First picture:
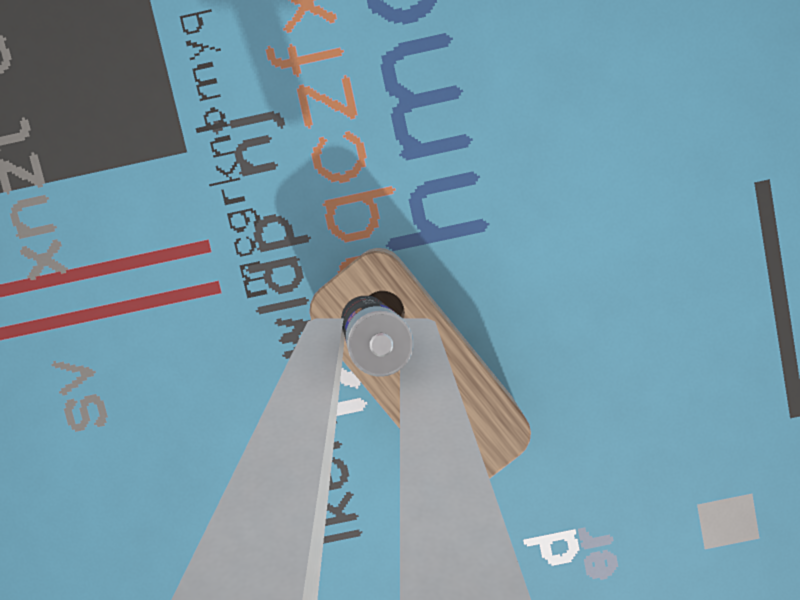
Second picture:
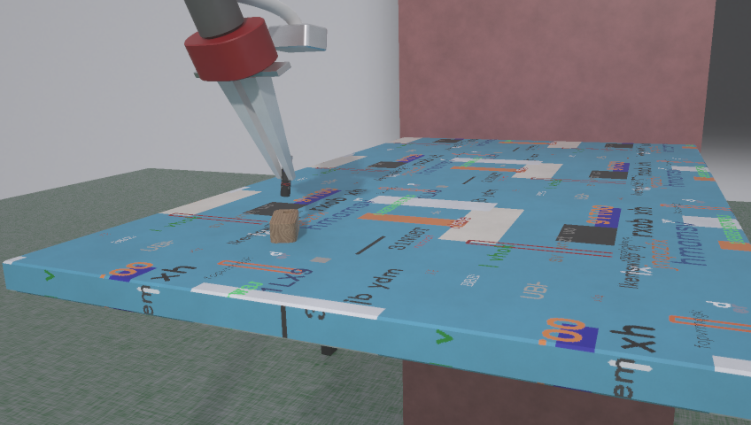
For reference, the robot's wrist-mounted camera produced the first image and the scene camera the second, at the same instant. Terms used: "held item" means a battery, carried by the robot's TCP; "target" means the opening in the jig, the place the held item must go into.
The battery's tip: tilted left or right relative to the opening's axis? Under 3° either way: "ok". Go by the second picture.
Left

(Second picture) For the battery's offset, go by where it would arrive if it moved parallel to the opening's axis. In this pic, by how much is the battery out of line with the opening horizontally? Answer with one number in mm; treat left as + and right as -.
+1.9 mm

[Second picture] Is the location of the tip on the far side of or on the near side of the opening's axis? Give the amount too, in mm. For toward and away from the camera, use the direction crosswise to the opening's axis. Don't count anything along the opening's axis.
Far side, 3.1 mm

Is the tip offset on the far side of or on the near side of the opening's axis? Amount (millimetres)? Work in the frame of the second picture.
Far side, 3.1 mm

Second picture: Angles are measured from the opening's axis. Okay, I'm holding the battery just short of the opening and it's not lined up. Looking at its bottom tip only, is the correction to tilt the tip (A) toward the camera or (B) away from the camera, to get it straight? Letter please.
A

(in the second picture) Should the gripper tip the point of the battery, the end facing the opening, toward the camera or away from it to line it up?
Toward the camera
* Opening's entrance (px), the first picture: [382, 312]
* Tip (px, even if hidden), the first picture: [364, 318]
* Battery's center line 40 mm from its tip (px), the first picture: [378, 340]
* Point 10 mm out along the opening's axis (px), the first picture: [381, 318]
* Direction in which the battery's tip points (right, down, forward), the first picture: [-0.11, -0.06, 0.99]
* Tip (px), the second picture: [285, 195]
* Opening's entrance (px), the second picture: [287, 212]
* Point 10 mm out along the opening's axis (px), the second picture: [287, 202]
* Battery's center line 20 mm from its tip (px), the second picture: [286, 177]
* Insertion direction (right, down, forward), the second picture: [0.02, 0.97, 0.23]
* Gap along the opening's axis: 17.2 mm
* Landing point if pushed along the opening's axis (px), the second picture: [286, 211]
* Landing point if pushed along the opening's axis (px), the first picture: [368, 309]

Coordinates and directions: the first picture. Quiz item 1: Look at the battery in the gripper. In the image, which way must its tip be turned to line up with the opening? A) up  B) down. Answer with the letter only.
A

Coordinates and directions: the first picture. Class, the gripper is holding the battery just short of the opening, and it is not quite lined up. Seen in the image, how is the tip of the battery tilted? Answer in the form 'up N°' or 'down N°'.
down 3°
